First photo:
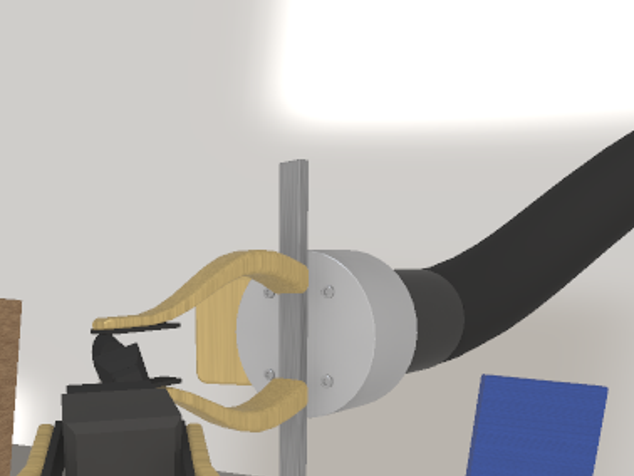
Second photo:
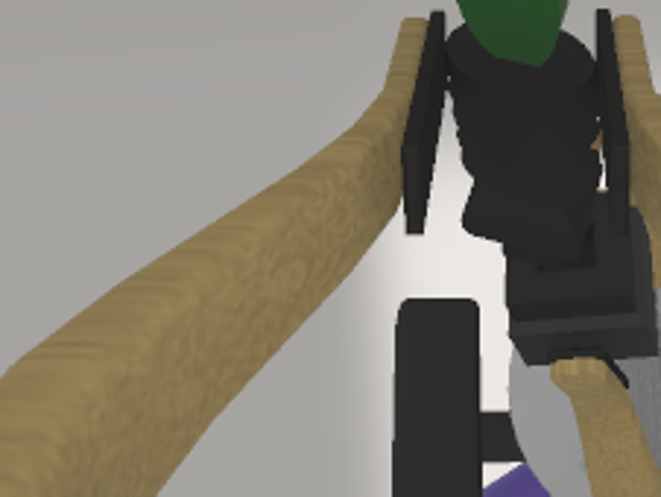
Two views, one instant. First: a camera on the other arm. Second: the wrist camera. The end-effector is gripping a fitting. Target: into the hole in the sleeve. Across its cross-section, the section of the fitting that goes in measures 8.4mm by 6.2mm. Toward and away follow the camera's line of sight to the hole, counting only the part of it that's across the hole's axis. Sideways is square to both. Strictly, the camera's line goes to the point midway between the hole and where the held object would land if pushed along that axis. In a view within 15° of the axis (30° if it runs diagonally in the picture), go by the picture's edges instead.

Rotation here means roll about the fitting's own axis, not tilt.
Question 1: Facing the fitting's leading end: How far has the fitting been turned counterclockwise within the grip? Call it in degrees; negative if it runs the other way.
16
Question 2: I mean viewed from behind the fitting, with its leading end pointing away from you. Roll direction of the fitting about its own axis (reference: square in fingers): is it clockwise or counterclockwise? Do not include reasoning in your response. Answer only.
clockwise
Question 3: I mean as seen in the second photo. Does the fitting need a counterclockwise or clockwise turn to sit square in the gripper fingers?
counterclockwise
